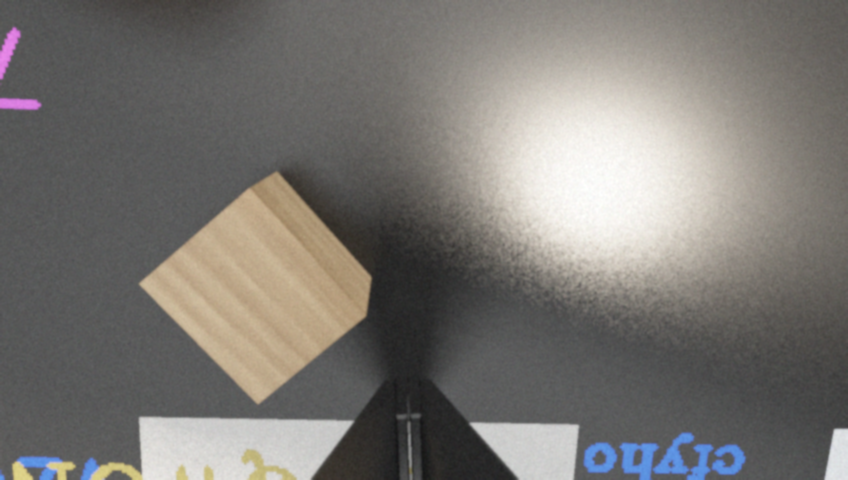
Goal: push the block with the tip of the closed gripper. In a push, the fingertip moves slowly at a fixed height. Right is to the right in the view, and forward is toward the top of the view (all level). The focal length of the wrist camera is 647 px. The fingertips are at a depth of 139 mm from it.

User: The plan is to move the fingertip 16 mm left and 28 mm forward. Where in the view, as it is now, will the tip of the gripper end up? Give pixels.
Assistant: [329, 283]

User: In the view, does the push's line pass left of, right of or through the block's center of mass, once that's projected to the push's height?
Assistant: Right of it

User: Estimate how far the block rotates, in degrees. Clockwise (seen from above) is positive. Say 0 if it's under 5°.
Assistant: -25
